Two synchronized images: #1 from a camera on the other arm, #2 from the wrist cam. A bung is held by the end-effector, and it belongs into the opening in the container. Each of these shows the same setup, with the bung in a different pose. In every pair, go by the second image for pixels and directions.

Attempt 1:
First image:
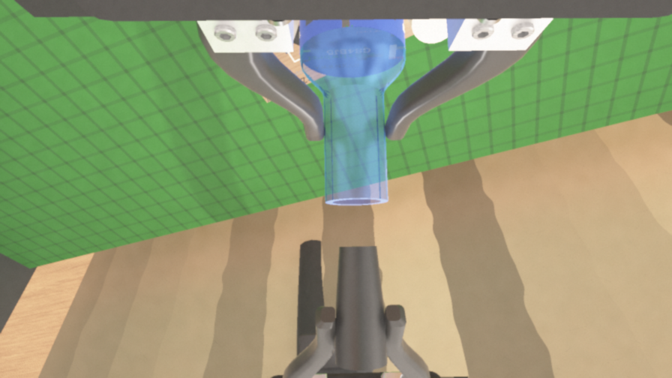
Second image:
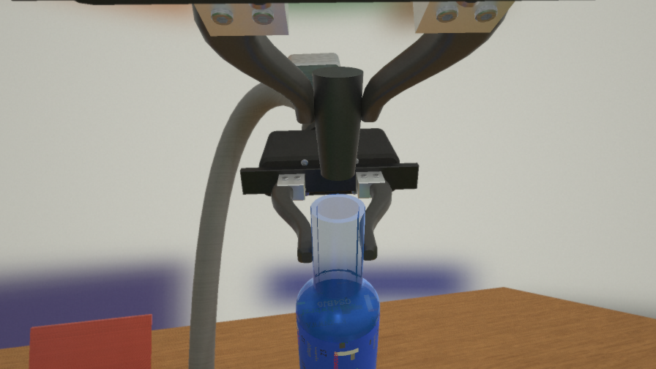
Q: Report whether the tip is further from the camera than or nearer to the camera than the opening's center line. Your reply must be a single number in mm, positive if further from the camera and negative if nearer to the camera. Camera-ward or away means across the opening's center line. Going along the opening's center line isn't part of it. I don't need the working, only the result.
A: 0.0
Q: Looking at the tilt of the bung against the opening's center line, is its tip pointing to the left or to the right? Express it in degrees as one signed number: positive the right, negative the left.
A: 0
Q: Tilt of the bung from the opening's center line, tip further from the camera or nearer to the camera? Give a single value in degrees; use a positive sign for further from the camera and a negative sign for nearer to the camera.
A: 0
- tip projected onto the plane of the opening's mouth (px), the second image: (337, 207)

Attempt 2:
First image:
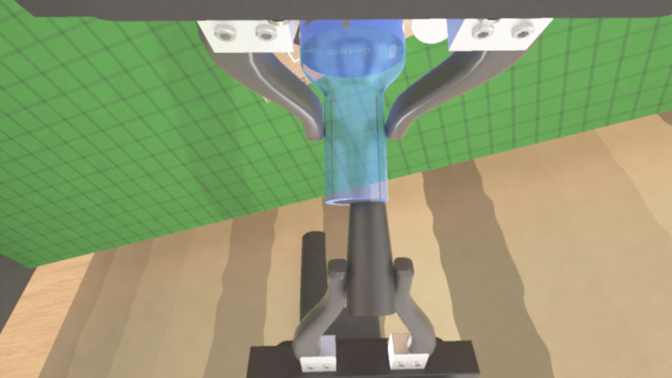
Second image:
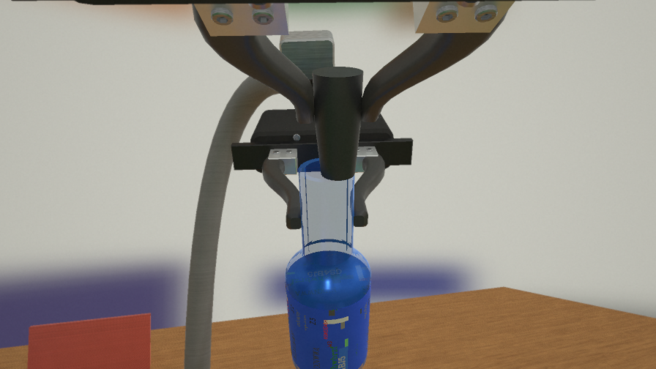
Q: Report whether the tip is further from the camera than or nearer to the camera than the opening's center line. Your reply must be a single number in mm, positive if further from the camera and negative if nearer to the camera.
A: -4.1
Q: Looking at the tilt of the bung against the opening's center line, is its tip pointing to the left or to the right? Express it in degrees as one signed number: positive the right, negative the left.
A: 0
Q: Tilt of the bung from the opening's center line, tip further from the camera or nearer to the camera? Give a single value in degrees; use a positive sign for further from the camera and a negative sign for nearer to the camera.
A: 0
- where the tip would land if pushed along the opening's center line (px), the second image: (337, 173)

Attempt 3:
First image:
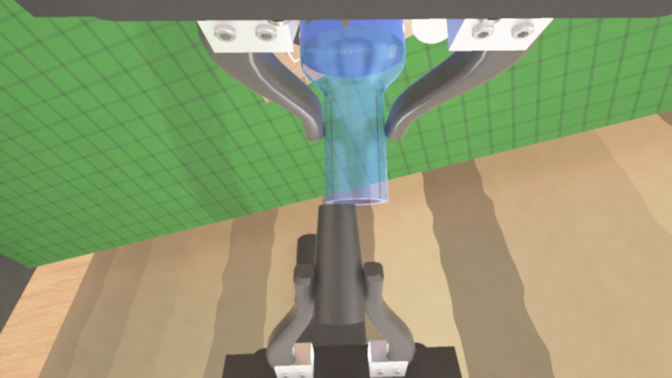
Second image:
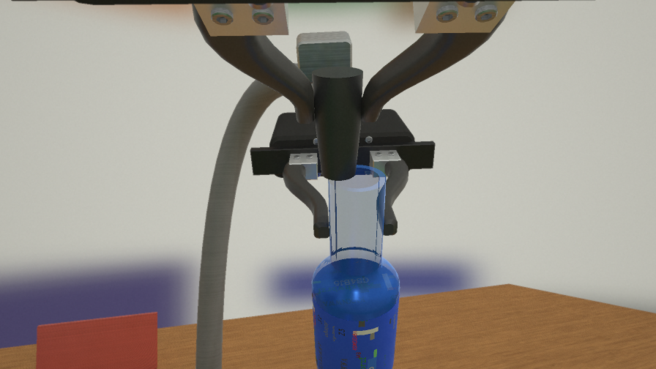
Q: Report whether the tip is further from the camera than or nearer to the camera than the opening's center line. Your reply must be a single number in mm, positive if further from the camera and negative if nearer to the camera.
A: 1.4
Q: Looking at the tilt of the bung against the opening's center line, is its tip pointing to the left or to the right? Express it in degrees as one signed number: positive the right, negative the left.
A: 0
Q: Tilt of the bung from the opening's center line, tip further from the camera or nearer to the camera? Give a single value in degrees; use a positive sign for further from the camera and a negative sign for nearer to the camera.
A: 0
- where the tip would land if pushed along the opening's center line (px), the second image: (338, 175)

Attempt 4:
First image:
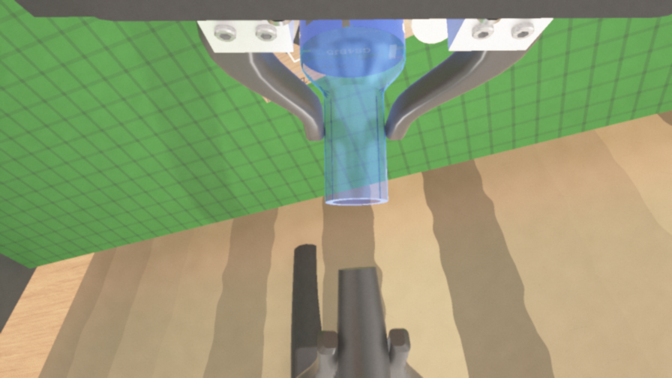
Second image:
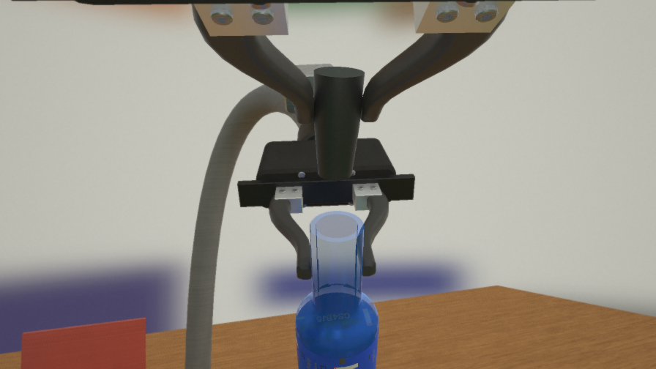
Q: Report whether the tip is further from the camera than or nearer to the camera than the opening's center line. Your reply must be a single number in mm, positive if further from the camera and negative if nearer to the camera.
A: 2.1
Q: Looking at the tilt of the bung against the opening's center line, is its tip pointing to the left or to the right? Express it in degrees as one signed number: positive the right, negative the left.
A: -2
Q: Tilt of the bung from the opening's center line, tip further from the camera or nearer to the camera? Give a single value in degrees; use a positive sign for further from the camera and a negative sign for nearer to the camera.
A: 0
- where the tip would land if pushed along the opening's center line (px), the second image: (335, 222)
